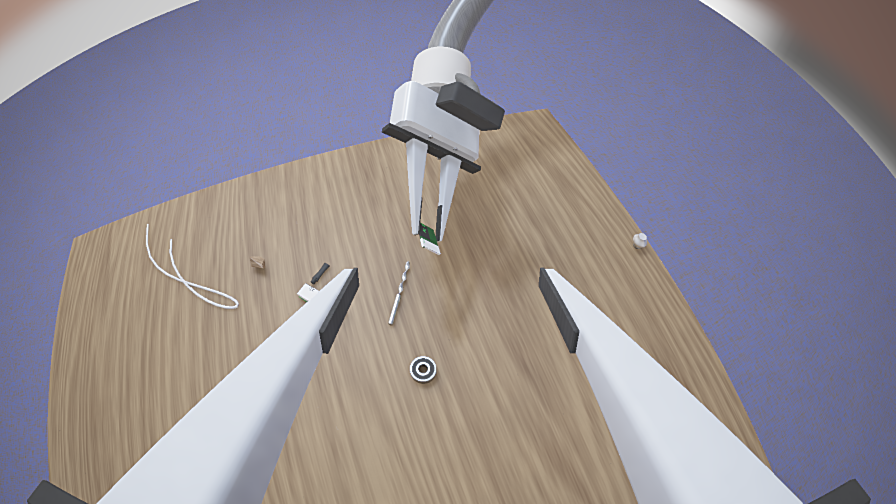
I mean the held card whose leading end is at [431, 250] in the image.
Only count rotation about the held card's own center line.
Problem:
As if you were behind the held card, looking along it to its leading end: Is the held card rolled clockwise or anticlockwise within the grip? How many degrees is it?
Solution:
Anticlockwise, 10 deg

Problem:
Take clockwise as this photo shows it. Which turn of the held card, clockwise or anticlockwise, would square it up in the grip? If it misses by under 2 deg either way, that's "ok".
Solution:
Anticlockwise
